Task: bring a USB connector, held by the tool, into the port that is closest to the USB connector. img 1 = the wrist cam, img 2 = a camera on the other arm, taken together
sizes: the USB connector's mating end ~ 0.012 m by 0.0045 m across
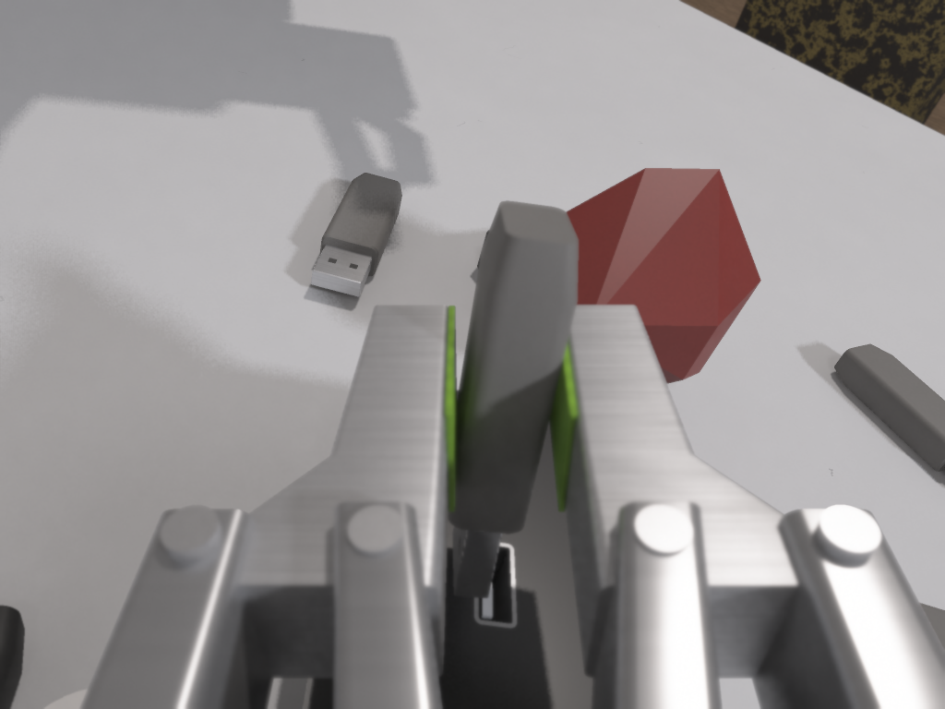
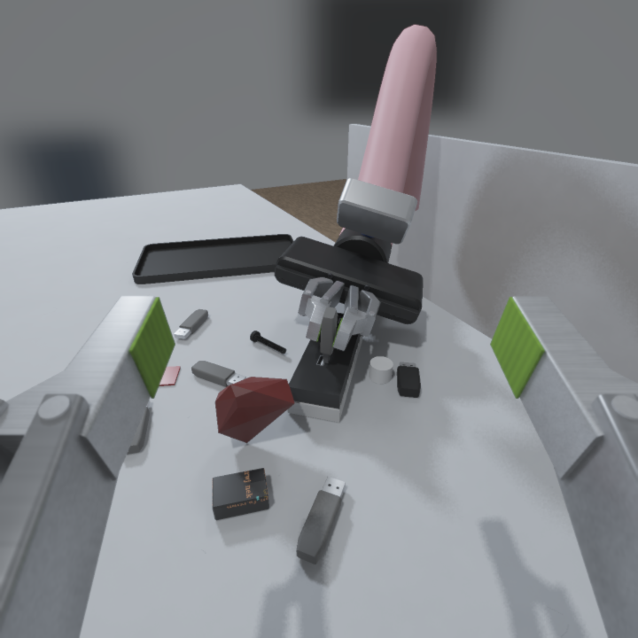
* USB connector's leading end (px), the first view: (469, 565)
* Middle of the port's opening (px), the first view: (495, 582)
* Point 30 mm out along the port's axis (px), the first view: (558, 438)
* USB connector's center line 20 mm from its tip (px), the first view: (493, 445)
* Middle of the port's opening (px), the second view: (321, 360)
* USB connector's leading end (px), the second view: (327, 357)
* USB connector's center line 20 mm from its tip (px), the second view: (328, 340)
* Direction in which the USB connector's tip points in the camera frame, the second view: [-0.02, 0.71, 0.70]
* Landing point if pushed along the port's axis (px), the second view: (327, 361)
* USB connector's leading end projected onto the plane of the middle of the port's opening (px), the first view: (463, 579)
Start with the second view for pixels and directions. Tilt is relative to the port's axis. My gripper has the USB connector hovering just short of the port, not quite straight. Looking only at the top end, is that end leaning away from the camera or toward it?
Toward the camera.
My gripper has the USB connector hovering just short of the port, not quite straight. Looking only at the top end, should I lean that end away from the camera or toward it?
Away from the camera.
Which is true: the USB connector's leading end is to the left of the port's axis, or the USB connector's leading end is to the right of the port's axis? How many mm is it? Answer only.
4.4 mm right
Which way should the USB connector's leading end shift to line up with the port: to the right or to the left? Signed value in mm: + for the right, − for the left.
-4.4
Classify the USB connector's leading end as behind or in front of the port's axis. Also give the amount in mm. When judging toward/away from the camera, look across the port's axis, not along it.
0.8 mm in front
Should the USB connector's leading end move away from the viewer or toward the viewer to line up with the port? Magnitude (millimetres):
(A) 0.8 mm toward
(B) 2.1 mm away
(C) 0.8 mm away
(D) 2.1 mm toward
C
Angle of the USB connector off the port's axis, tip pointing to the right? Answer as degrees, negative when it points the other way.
-1
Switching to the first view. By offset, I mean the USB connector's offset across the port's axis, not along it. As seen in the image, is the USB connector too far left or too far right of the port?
Too far left
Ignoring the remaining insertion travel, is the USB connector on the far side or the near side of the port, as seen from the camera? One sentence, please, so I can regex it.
It is on the near side.
